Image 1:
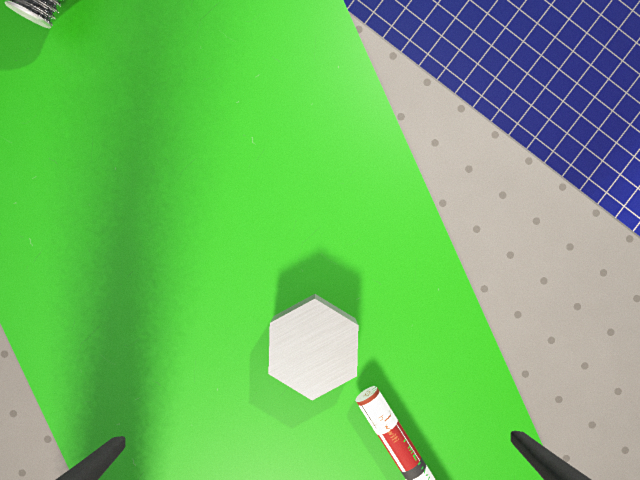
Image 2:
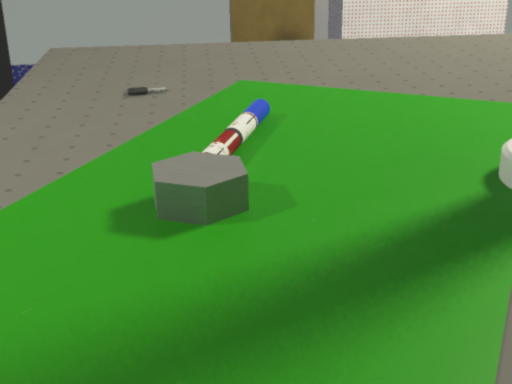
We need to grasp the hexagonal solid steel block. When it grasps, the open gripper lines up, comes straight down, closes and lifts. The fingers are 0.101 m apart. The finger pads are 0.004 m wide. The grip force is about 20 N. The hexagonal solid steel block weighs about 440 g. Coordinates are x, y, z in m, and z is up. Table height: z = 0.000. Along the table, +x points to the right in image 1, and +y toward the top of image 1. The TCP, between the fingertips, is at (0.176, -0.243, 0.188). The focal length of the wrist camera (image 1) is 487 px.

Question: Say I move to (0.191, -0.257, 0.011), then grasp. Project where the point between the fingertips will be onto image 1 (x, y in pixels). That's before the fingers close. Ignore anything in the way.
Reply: (340, 340)

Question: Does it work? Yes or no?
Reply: Yes
